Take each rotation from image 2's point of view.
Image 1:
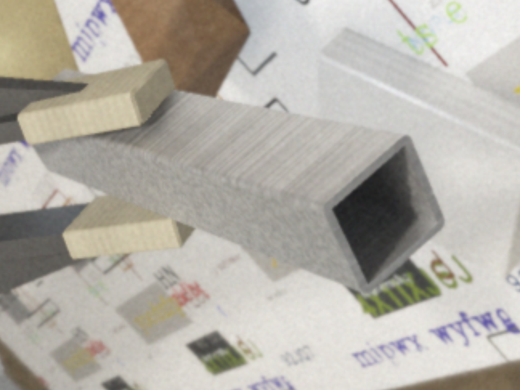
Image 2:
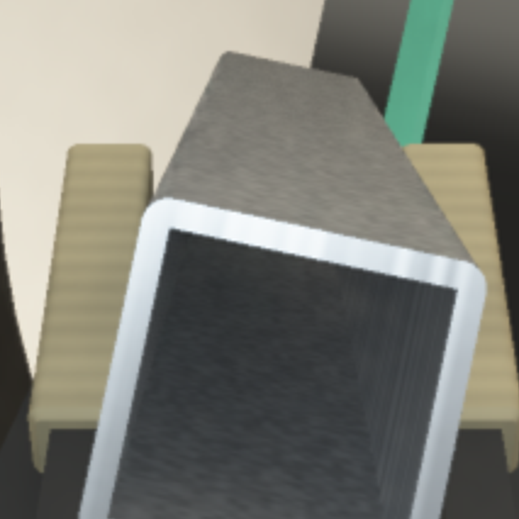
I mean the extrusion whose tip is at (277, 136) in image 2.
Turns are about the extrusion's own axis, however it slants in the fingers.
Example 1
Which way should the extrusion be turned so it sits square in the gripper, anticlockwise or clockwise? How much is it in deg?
anticlockwise, 12°
